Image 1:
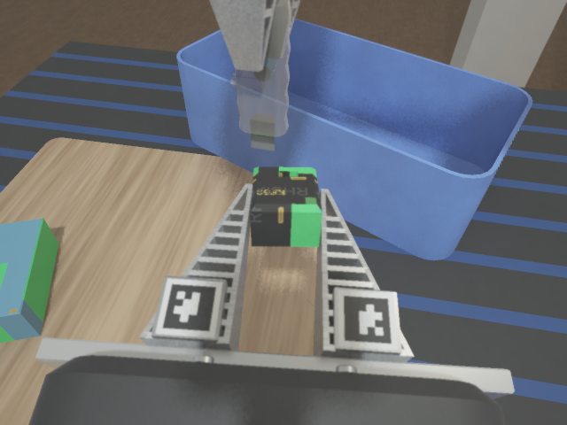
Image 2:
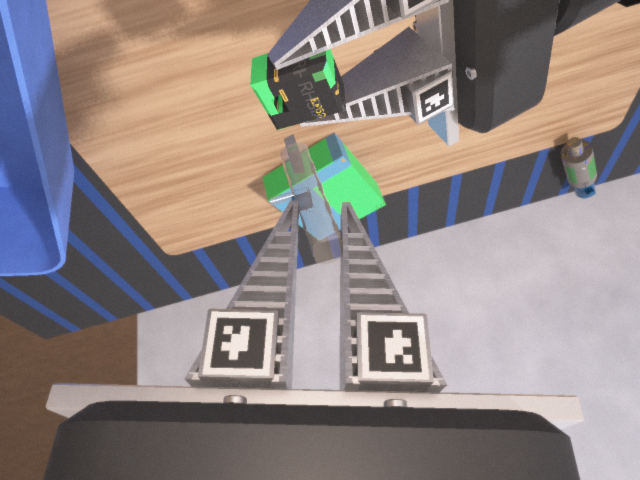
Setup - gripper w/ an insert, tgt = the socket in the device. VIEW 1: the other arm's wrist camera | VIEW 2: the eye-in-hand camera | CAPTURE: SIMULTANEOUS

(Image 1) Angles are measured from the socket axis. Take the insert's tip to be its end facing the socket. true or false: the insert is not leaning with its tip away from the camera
false

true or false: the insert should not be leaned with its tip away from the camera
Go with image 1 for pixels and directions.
true

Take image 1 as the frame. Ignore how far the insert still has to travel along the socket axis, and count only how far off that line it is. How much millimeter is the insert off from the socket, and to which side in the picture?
9 mm to the left

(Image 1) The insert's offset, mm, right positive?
-9 mm

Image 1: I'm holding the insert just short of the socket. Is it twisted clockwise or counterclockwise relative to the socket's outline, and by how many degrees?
Clockwise, 13 degrees.
